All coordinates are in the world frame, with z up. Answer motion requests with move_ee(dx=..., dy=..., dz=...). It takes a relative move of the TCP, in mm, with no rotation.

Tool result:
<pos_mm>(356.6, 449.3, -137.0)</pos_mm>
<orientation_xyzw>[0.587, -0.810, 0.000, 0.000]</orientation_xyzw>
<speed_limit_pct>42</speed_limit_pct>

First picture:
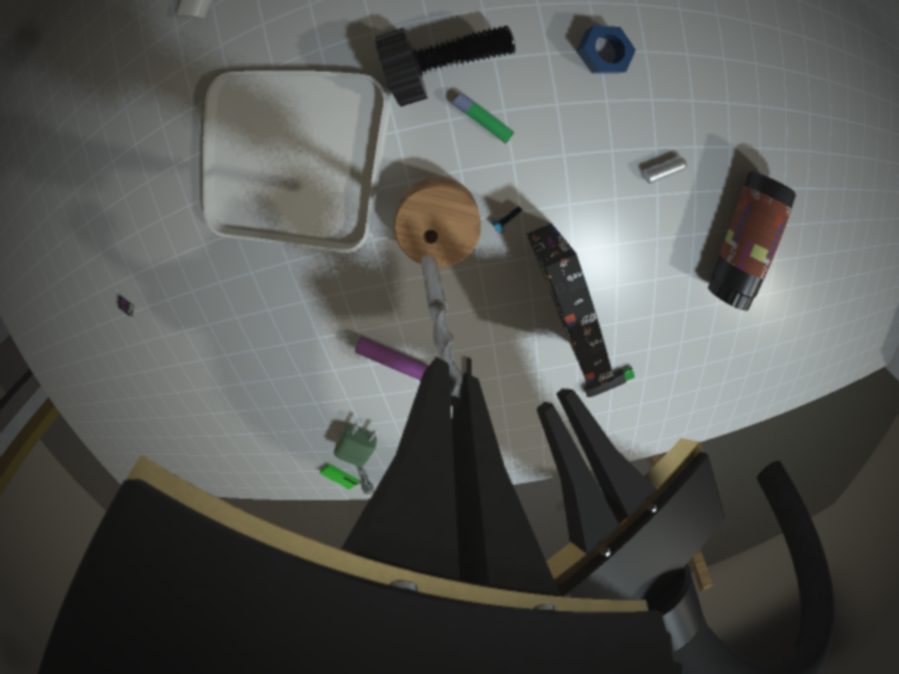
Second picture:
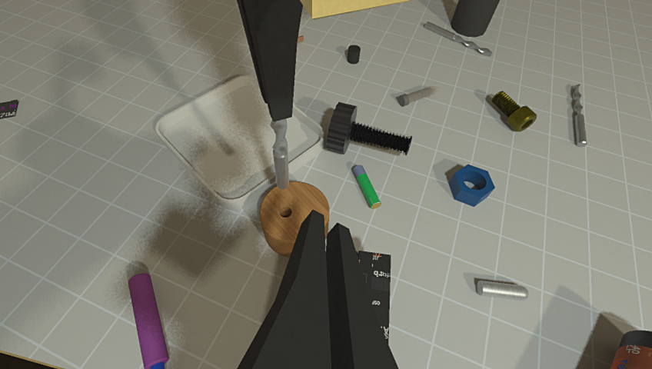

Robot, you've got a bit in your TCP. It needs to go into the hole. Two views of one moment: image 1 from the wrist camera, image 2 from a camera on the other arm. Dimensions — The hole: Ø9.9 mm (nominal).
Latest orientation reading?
[0.587, -0.810, 0.000, 0.000]
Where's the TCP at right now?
(356.6, 449.3, -137.0)
